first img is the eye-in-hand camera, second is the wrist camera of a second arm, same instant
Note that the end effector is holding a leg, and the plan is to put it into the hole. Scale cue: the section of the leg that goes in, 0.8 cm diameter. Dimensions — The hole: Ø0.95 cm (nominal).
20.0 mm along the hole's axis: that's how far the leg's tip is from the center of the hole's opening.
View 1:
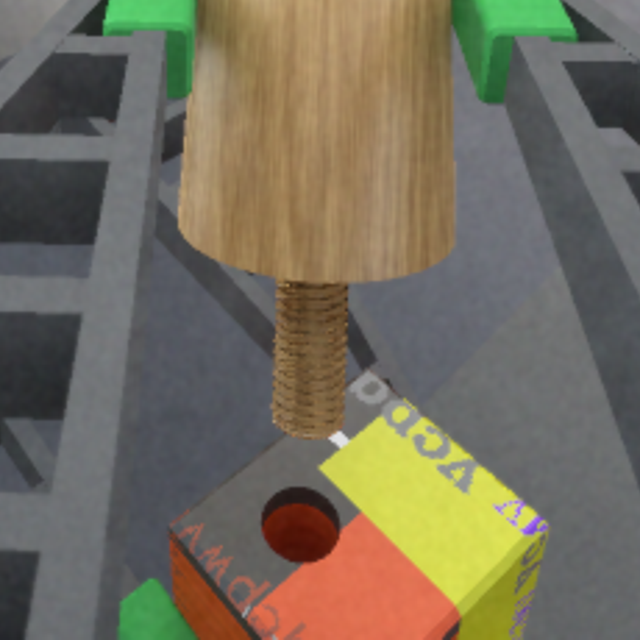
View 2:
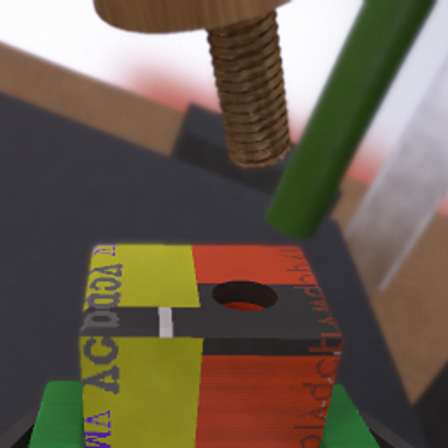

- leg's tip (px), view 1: (307, 420)
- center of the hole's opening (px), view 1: (300, 523)
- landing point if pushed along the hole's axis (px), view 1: (303, 526)
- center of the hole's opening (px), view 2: (244, 295)
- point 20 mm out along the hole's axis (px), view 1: (304, 417)
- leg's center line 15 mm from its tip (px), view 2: (241, 29)
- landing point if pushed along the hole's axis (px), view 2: (243, 293)
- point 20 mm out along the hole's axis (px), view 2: (261, 151)
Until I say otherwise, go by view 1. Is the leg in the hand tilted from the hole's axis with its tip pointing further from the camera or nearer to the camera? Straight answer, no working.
nearer
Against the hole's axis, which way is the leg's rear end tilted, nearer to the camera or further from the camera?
further
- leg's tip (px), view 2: (260, 150)
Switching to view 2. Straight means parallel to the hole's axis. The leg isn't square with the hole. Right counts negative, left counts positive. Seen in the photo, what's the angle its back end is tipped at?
13°
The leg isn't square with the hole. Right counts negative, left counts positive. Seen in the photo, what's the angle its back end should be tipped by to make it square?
-13°
